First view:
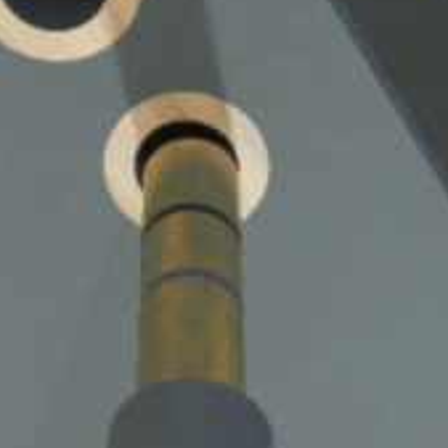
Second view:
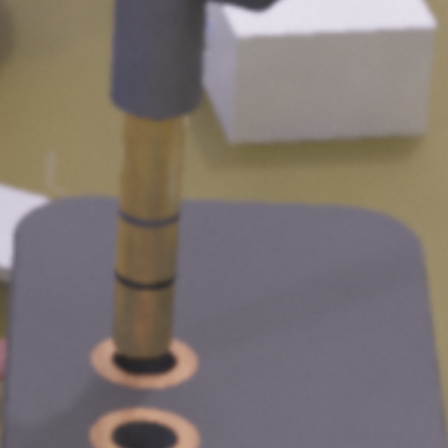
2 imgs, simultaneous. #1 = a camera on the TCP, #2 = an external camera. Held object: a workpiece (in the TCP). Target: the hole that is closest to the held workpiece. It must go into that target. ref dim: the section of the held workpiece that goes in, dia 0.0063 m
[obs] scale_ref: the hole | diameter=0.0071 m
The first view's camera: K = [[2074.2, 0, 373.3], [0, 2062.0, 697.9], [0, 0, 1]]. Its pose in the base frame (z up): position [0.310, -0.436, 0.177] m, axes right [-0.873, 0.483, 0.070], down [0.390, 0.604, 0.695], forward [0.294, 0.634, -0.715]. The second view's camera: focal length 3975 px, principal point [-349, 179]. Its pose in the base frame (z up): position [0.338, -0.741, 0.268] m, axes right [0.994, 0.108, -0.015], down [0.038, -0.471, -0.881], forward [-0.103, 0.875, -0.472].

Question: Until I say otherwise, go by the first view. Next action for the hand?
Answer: It's lined up and straight, so guide it straight in.
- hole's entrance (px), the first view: [186, 167]
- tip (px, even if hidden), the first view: [191, 174]
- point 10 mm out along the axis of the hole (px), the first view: [187, 246]
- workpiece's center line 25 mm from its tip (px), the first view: [191, 393]
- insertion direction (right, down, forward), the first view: [-0.07, -0.70, 0.72]
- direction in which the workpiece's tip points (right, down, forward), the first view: [-0.06, -0.69, 0.72]
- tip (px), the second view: [141, 349]
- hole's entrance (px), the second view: [144, 360]
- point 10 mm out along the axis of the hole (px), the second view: [148, 278]
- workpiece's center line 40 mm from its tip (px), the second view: [160, 9]
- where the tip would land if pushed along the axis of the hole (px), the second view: [140, 360]
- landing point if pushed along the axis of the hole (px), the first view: [191, 164]
